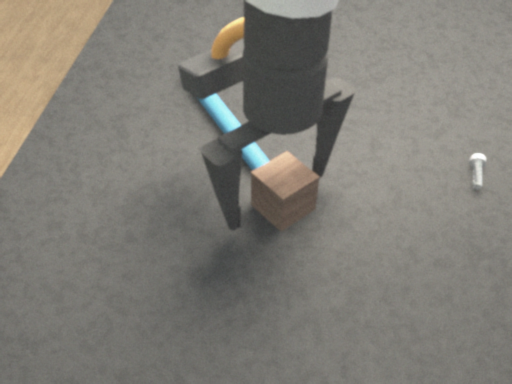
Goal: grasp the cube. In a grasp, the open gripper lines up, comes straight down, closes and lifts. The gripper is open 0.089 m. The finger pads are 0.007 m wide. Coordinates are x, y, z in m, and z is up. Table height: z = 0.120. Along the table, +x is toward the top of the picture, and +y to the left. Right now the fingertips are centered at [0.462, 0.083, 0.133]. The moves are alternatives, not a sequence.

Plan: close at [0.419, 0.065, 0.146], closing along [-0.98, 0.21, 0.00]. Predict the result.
A finger hits the cube on the way in.

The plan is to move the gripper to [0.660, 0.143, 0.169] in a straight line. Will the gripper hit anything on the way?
No.

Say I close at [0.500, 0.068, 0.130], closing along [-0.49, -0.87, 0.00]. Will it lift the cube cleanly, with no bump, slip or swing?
No.

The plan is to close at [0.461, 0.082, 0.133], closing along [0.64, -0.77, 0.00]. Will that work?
Yes.

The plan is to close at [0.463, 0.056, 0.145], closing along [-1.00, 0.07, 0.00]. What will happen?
It slips out as the fingers close.

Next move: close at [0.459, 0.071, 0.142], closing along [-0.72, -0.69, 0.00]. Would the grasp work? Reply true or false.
true
